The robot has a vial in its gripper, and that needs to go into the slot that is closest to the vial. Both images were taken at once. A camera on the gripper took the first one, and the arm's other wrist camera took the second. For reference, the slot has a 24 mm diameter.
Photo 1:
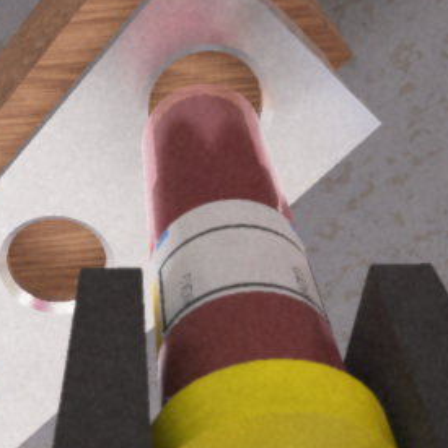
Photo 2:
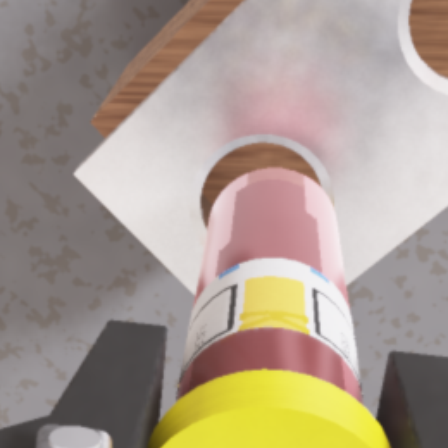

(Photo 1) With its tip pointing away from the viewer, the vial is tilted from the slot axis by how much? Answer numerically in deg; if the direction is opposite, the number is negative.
0
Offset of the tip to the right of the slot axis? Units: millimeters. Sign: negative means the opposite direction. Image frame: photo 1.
-2
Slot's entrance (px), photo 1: [206, 112]
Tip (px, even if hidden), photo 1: [200, 140]
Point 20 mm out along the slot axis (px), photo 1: [216, 156]
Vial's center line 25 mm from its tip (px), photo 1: [213, 203]
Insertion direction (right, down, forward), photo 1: [-0.01, -0.65, 0.76]
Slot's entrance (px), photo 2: [260, 207]
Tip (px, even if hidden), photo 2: [271, 229]
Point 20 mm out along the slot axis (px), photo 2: [259, 243]
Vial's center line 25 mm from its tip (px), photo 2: [270, 281]
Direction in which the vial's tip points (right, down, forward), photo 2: [0.12, -0.50, 0.86]
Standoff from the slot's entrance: 13 mm
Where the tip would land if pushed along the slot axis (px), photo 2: [272, 207]
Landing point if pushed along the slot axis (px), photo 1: [195, 113]
